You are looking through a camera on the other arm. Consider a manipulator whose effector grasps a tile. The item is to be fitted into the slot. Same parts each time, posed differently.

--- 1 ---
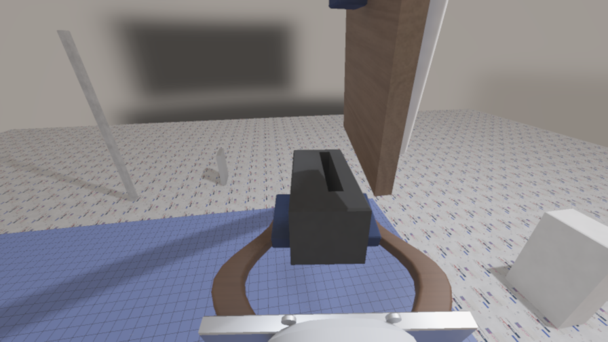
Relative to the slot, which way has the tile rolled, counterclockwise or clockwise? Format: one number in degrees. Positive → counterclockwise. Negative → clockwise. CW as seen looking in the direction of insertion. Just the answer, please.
+2
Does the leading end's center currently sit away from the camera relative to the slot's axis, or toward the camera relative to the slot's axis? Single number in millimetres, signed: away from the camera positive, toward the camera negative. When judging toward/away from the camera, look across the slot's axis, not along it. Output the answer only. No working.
-25
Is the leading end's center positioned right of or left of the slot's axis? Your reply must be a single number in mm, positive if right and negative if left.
+17
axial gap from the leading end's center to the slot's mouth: 19 mm

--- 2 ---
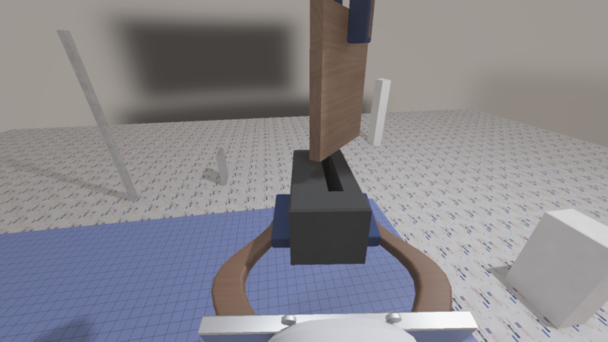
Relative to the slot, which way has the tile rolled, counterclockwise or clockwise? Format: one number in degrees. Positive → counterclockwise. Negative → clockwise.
-33
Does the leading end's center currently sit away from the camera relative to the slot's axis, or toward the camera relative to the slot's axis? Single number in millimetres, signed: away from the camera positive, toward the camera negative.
+9
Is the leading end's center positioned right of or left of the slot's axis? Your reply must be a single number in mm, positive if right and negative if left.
+5
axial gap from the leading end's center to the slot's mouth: 11 mm

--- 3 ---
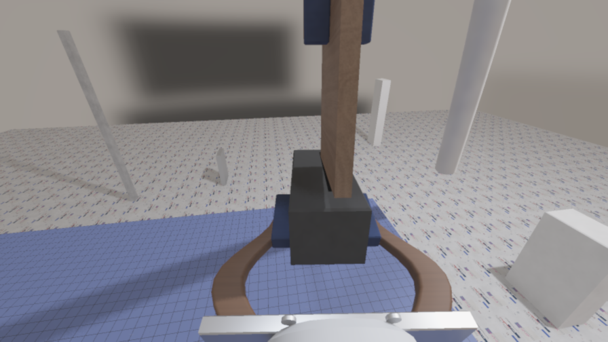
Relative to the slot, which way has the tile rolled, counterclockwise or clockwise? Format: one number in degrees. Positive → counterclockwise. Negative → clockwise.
0
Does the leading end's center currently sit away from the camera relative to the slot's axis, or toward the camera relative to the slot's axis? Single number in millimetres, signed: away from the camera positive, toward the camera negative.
-26
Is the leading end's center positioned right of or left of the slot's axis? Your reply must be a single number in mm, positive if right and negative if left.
+2
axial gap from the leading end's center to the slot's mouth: 9 mm

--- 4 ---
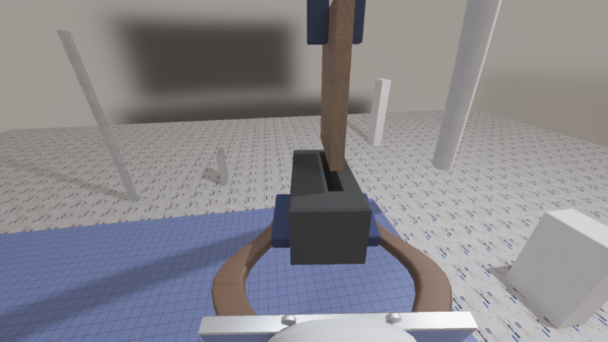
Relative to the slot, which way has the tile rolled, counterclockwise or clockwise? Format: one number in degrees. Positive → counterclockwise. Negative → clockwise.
0
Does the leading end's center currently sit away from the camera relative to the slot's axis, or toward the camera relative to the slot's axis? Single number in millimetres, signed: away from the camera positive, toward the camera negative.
0
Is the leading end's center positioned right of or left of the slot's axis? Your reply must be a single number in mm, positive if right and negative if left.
0
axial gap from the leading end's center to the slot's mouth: 11 mm

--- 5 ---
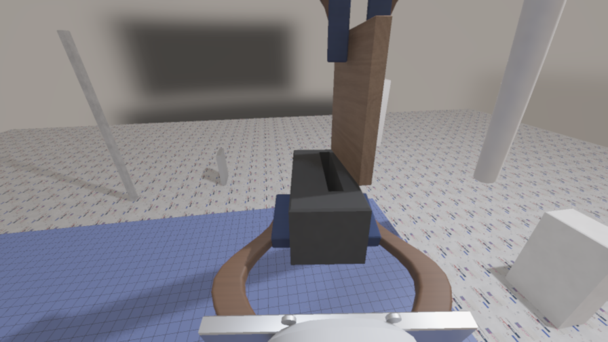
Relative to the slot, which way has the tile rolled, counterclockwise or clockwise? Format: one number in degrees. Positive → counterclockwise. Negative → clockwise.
+7
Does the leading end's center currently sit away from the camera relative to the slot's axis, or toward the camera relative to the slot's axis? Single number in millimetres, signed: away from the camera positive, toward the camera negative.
+2
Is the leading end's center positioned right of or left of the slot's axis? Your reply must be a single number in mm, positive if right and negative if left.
+11
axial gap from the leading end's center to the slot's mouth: 2 mm

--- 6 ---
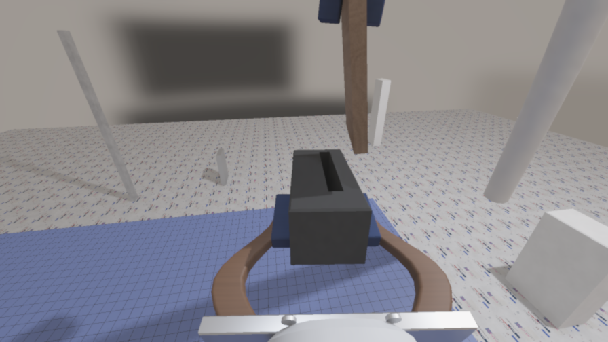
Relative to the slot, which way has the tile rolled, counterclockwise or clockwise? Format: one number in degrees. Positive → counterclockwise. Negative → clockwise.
-7
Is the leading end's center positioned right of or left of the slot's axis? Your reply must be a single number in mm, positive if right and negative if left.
+14
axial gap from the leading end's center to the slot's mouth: 20 mm

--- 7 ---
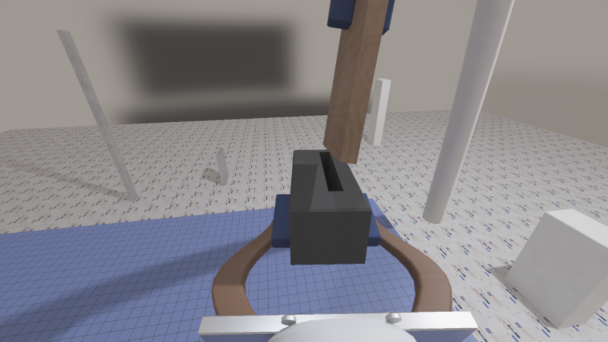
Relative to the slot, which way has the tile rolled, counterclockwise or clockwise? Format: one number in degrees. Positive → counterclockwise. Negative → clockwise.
0
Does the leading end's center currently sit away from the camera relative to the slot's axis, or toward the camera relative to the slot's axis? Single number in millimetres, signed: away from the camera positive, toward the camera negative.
-21
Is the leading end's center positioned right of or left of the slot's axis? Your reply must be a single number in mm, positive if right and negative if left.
+3
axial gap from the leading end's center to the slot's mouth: 17 mm

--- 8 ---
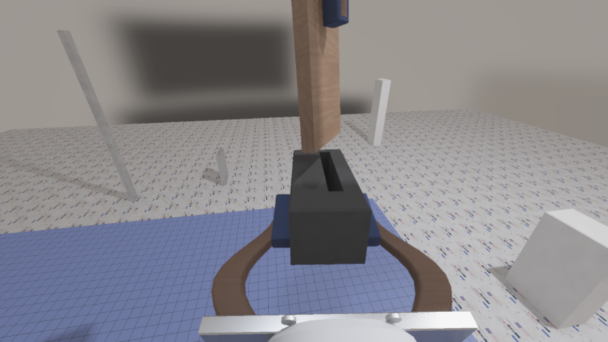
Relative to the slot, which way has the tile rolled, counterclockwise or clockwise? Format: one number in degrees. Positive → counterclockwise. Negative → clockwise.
-21
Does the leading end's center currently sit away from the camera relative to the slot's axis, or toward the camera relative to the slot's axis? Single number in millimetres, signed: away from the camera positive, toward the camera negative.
-2
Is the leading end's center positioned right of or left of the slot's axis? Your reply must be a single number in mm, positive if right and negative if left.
-3
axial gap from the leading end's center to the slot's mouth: 17 mm
